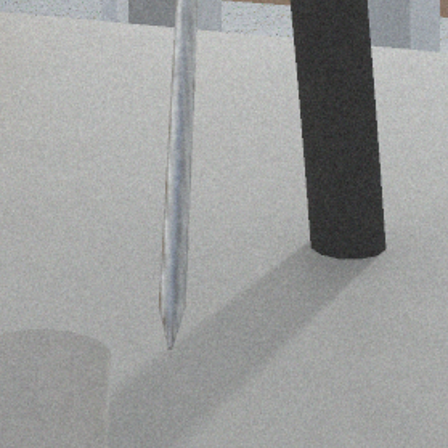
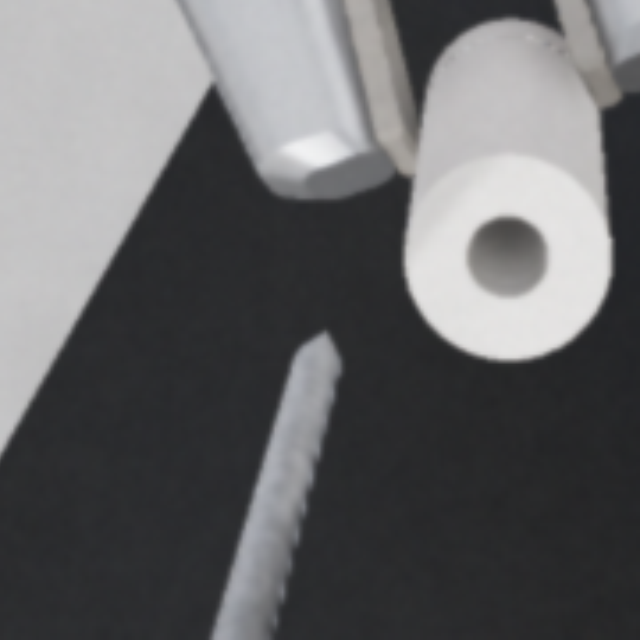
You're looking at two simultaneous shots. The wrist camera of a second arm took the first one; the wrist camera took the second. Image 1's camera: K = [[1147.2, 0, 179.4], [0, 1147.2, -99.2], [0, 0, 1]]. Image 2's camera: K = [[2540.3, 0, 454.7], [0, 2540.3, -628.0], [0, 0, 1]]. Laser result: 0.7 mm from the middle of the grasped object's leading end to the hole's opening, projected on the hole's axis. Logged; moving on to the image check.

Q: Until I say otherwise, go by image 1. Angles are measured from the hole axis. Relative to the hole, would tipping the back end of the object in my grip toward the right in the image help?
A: No
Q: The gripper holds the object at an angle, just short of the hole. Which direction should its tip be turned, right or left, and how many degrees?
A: Right, 2 degrees
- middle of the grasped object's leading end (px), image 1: [170, 348]
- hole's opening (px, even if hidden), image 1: [47, 354]
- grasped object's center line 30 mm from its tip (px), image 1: [184, 62]
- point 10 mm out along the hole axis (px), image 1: [55, 244]
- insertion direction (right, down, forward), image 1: [0.00, 0.74, -0.67]
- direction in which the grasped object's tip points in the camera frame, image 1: [-0.04, 0.73, -0.68]
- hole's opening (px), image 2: [507, 257]
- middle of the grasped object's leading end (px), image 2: [325, 335]
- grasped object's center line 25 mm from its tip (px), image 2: [259, 576]
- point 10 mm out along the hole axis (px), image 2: [505, 330]
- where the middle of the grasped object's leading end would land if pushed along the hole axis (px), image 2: [326, 330]
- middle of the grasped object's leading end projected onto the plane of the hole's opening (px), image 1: [170, 356]
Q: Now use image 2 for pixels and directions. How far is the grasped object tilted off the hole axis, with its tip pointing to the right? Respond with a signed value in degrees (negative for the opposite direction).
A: 2
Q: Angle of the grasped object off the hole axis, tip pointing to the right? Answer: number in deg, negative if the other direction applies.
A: 2
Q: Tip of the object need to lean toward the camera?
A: No
